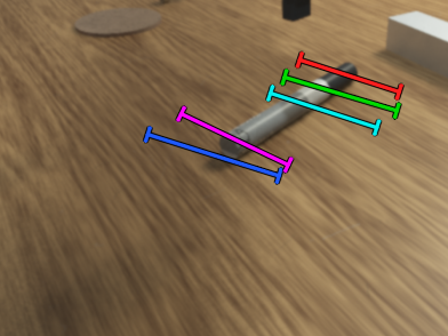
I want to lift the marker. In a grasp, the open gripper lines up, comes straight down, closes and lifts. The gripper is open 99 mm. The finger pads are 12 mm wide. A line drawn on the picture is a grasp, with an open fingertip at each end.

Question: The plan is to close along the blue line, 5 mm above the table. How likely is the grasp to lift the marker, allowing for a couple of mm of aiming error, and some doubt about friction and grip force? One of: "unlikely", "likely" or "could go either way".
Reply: unlikely
